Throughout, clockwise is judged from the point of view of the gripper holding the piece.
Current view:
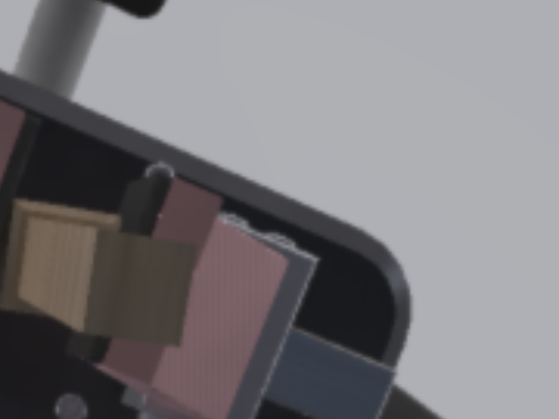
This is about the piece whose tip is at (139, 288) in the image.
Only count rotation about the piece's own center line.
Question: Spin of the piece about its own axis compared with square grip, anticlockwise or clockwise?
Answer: clockwise
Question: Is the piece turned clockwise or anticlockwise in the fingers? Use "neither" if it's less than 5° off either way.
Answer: clockwise
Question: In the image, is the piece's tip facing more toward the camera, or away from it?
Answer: toward
